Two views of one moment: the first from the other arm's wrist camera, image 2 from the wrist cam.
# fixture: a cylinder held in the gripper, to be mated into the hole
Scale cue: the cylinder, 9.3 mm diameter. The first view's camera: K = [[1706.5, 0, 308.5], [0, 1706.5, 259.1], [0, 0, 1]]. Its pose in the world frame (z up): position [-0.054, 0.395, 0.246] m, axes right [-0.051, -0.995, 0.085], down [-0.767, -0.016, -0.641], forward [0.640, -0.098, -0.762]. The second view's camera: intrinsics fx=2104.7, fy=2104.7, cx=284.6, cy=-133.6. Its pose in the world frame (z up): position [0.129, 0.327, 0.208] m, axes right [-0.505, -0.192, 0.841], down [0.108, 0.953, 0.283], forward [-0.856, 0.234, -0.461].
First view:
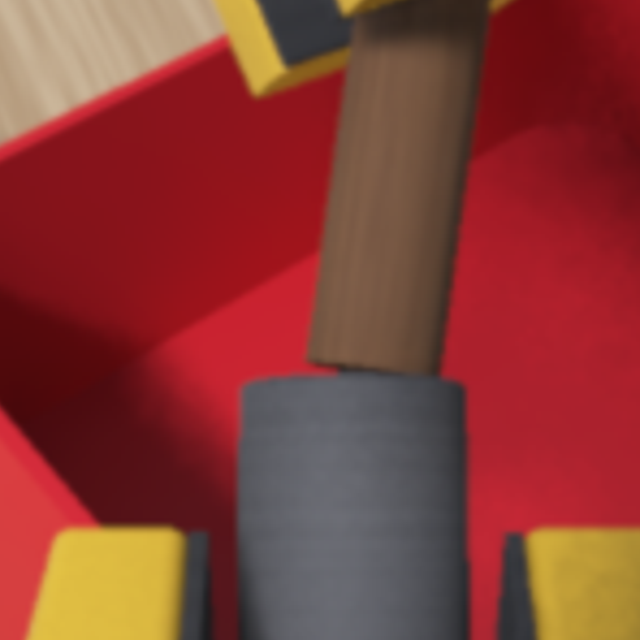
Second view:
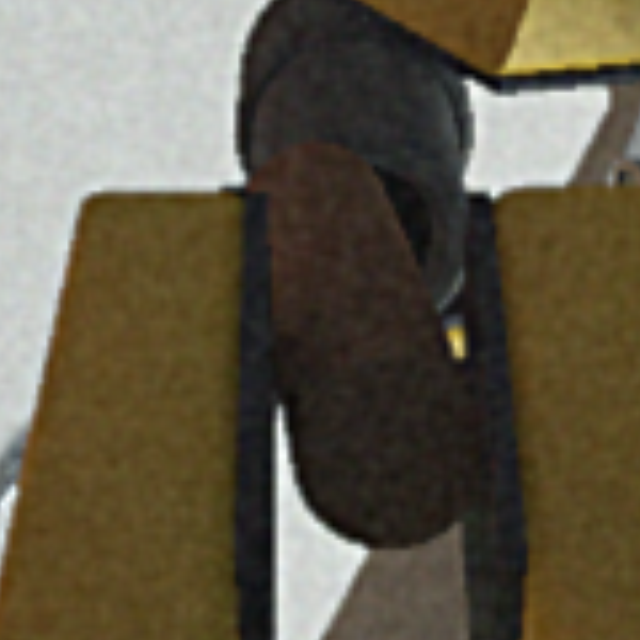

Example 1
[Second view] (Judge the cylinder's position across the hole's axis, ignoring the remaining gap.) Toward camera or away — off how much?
2.5 mm toward the camera.
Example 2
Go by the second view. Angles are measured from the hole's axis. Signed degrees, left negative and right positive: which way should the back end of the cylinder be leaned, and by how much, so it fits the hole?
-5.1°
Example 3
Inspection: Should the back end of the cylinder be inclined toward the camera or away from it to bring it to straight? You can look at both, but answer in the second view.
The back end should be inclined 7.0° away from the camera.
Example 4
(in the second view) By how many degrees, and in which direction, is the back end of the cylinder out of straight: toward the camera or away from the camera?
7.0°, toward the camera
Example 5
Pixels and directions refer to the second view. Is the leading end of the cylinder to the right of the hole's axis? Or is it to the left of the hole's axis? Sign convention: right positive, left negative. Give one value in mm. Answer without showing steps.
-2.9
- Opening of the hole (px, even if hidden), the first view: [353, 383]
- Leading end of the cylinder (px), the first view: [372, 372]
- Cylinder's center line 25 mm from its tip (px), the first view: [422, 16]
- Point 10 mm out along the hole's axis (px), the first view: [352, 234]
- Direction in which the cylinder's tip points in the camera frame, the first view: [-0.14, 0.98, -0.12]
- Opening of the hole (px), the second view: [359, 239]
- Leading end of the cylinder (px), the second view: [314, 212]
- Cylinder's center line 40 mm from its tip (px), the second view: [390, 452]
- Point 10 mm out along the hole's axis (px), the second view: [363, 306]
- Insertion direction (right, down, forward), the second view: [0.01, -0.24, 0.97]
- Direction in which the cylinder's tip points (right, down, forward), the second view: [-0.07, -0.11, 0.99]
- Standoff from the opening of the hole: 1.1 mm
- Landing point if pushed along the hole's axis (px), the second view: [314, 205]
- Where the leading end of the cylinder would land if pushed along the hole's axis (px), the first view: [372, 388]
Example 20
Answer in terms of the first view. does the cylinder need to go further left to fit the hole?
yes
